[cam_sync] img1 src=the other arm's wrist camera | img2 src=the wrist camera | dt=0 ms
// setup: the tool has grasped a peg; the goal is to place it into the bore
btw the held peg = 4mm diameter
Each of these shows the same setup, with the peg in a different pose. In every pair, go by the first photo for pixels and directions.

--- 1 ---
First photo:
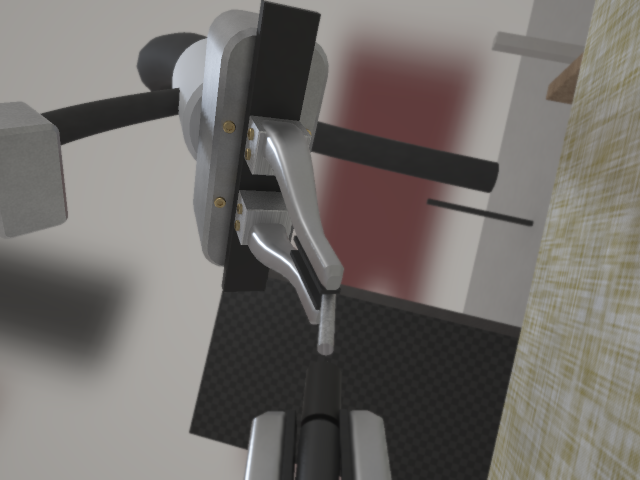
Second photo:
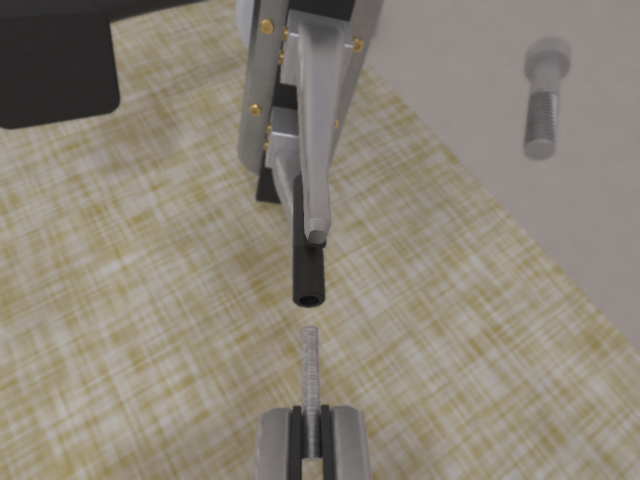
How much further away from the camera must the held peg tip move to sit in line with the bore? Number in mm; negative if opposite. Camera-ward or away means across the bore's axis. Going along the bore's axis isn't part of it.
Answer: 0.0
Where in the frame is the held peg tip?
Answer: (325, 349)
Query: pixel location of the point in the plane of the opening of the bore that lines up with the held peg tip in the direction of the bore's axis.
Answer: (323, 372)
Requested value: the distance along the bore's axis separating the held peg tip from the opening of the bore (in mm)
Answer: 7.6

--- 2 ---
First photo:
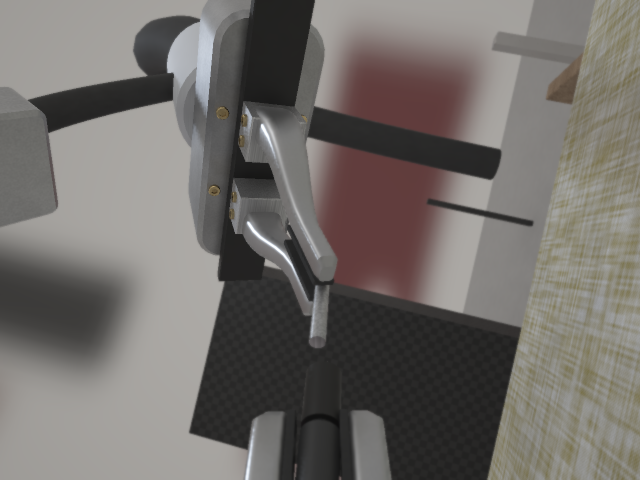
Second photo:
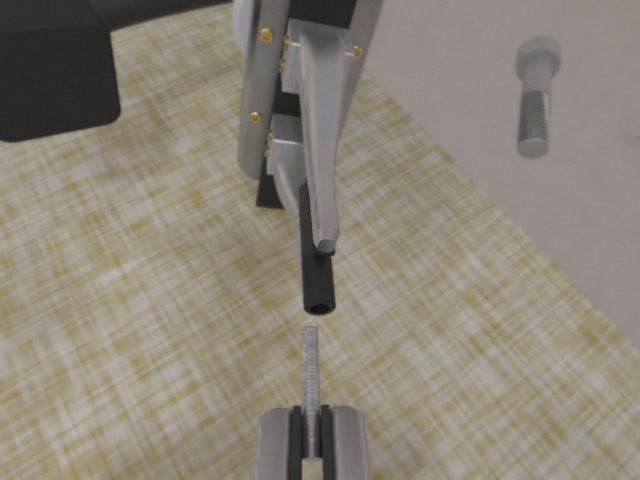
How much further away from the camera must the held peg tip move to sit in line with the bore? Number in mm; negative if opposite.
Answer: 3.2
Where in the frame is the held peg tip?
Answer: (317, 342)
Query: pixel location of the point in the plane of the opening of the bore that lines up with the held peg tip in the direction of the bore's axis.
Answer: (315, 362)
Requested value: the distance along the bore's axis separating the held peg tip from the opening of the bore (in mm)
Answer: 6.5

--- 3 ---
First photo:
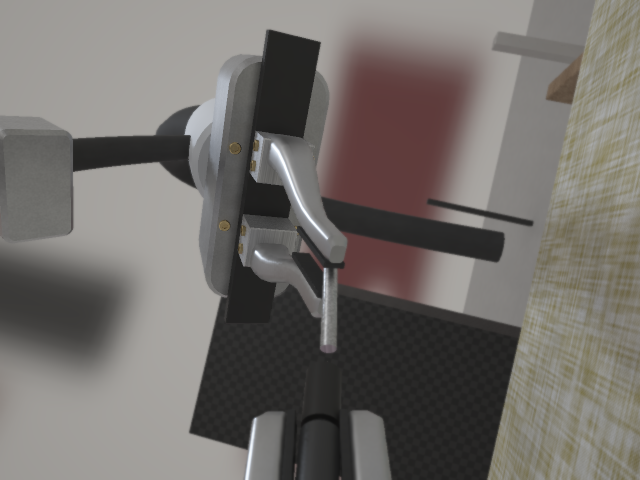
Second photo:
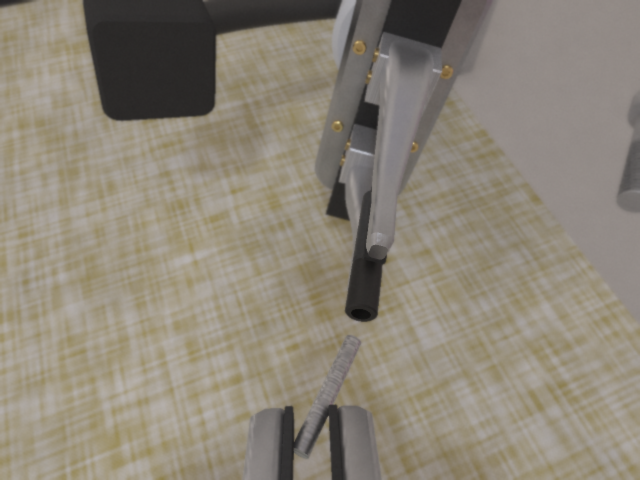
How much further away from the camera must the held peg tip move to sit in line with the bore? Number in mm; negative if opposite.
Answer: 0.8
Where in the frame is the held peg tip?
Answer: (328, 348)
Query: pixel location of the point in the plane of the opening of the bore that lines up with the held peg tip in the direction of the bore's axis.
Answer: (327, 370)
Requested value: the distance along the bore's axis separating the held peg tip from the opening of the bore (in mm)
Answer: 6.9
